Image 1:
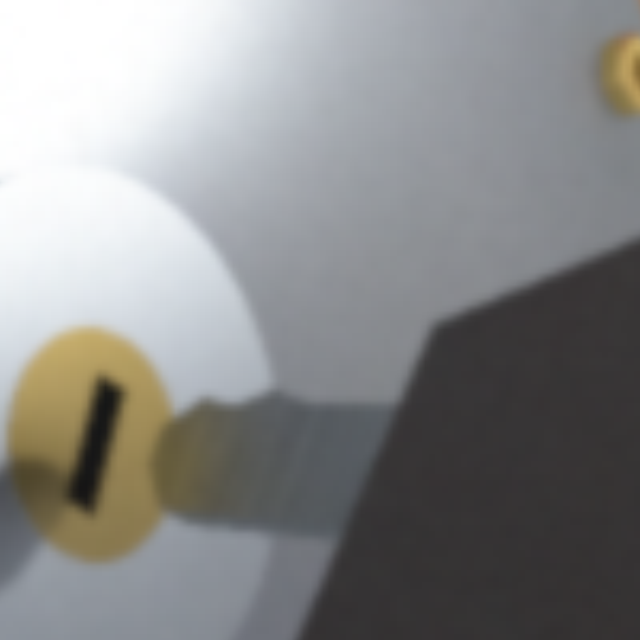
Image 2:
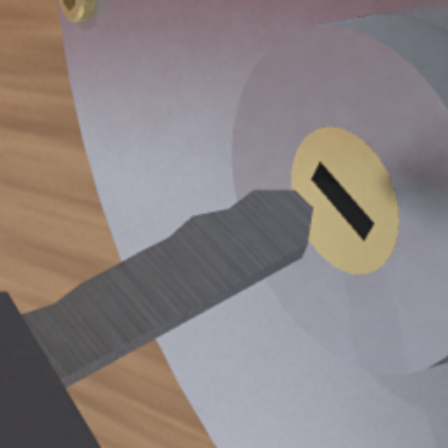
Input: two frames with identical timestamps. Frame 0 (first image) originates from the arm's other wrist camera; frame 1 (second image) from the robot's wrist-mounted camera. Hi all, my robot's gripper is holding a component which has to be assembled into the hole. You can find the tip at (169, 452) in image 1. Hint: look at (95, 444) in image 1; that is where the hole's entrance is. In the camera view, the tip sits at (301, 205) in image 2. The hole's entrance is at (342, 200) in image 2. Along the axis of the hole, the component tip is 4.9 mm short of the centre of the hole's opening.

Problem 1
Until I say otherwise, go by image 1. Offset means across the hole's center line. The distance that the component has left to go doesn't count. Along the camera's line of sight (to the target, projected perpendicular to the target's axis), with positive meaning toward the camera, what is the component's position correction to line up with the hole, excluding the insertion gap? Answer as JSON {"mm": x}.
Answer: {"mm": 0.9}
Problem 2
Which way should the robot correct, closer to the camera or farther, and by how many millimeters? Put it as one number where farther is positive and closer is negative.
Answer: -0.9 mm
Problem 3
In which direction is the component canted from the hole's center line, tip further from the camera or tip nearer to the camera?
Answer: further
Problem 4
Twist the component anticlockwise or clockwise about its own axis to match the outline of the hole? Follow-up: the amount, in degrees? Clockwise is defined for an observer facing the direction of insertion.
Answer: 2° anticlockwise
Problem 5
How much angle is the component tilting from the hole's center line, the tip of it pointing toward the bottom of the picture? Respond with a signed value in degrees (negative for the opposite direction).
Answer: -4
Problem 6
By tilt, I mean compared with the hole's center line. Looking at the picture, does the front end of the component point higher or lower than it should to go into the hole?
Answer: higher
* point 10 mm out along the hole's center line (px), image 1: (224, 435)
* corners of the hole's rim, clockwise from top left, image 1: (97, 372), (126, 389), (93, 517), (63, 501)
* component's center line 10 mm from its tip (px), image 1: (274, 458)
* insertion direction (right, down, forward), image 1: [-0.78, 0.18, 0.60]
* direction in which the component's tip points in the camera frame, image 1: [-0.62, 0.12, 0.77]
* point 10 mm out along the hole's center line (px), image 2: (246, 223)
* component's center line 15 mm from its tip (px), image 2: (162, 280)
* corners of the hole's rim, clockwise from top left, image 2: (320, 160), (375, 223), (364, 241), (311, 179)
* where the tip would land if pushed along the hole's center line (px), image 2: (348, 194)
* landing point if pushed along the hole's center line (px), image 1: (107, 456)
